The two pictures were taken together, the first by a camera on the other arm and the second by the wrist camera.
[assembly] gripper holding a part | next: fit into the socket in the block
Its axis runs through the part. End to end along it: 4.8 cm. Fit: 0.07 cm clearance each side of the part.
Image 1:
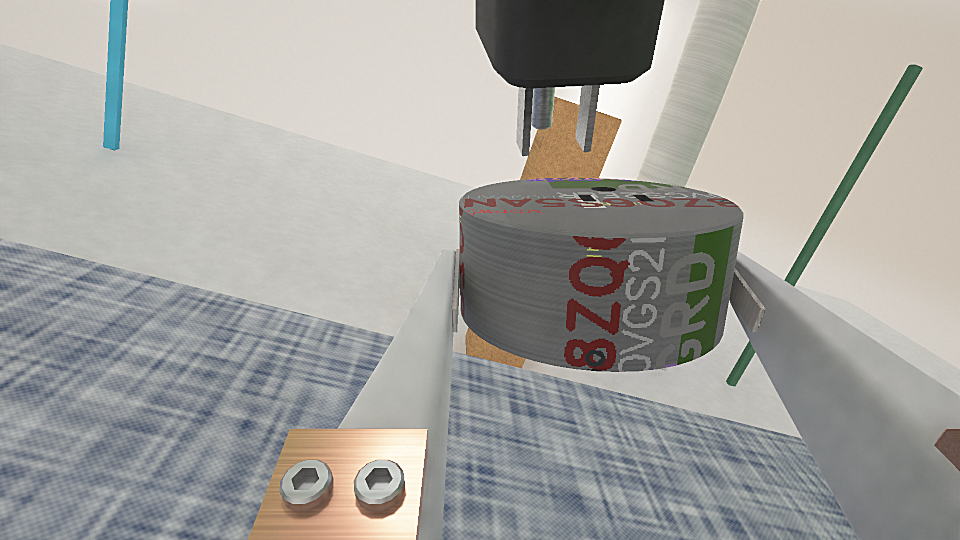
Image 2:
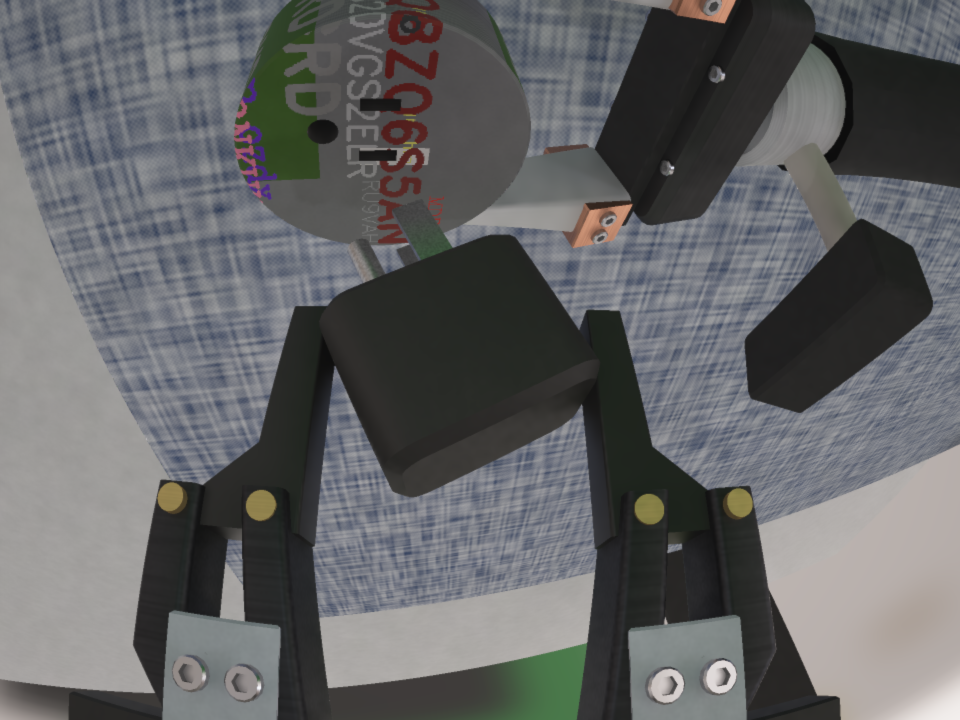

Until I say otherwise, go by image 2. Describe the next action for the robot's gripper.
Tilt the part's back end 20 degrees left, pivoting on its leading end. Roll it 7 degrees clockwise, as seen from its back end. Move the part 6.1 mm left and 16.2 mm toward the camera. Then guide it straight in.
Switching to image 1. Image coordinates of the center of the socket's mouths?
[609, 193]
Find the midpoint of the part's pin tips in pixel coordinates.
[547, 137]
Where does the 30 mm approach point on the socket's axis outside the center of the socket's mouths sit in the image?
[621, 55]
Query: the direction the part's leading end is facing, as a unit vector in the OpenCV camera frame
[0.01, 0.77, 0.64]
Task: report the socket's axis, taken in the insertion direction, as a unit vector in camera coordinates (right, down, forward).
[0.00, 0.94, 0.33]
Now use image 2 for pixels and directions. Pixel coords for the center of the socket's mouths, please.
[352, 131]
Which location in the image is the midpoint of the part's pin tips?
[384, 235]
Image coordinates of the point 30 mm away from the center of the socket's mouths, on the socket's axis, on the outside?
[350, 244]
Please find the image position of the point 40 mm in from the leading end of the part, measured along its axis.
[477, 402]
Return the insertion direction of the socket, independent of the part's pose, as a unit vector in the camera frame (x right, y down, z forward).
[-0.13, -0.88, 0.46]
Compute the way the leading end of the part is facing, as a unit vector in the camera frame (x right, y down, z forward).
[-0.46, -0.81, 0.36]
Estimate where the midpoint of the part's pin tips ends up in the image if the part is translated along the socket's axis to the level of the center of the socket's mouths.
[382, 189]
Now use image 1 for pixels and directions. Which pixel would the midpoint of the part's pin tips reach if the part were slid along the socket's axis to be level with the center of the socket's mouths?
[544, 199]
